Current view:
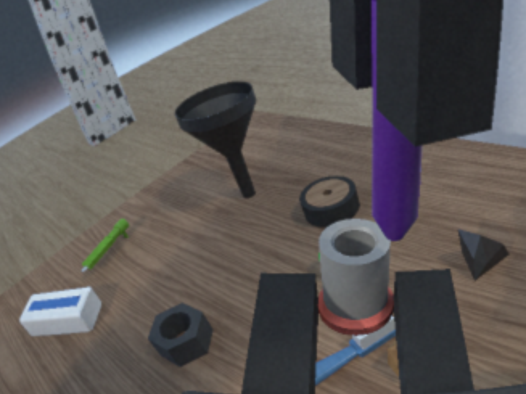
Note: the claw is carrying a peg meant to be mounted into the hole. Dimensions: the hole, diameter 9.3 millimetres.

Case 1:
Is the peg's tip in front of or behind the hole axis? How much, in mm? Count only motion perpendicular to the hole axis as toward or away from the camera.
7.7 mm in front
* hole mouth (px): (354, 240)
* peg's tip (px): (394, 234)
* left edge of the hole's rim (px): (334, 240)
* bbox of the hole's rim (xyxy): [334, 227, 375, 254]
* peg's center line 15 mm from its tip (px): (396, 172)
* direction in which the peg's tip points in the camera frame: [0.03, 0.90, 0.44]
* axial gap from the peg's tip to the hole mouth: 8.1 mm
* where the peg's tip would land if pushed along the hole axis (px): (393, 263)
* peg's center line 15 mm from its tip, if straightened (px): (396, 172)
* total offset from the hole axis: 11.4 mm
